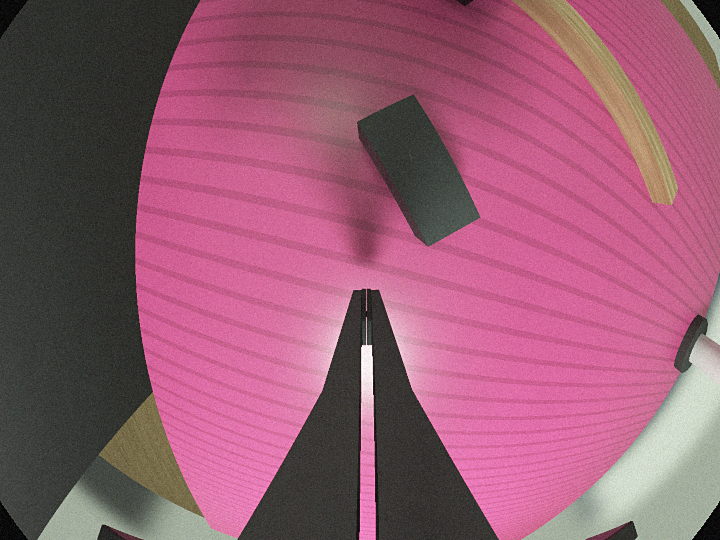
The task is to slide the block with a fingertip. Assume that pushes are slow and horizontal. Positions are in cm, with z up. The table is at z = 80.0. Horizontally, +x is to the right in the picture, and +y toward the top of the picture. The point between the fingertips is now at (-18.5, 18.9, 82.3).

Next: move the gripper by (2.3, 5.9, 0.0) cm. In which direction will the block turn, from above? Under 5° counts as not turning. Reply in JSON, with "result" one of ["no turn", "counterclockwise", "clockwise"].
{"result": "counterclockwise"}

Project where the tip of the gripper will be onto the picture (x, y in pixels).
(421, 167)
